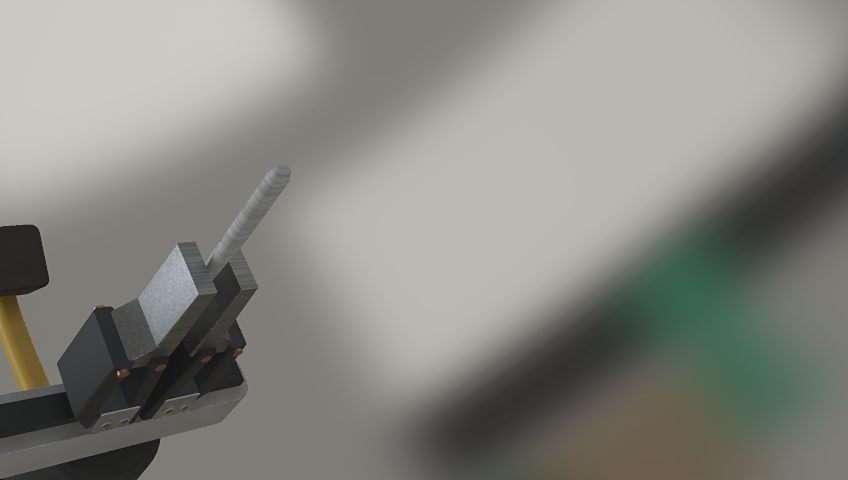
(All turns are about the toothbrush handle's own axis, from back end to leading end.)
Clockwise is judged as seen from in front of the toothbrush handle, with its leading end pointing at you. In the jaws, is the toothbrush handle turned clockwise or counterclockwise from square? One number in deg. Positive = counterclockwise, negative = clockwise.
12
